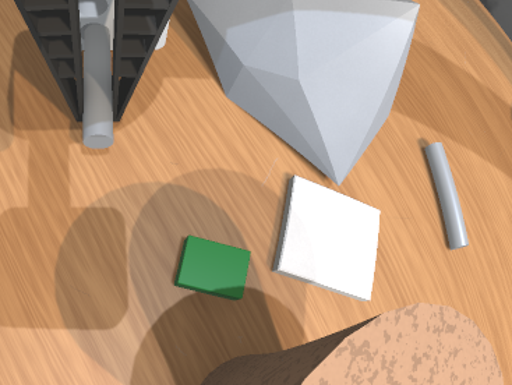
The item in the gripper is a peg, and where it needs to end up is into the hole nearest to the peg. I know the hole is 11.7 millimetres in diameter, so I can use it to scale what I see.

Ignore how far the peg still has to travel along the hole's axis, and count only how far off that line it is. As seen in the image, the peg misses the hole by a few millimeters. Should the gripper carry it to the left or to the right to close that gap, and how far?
To the left, 1 mm
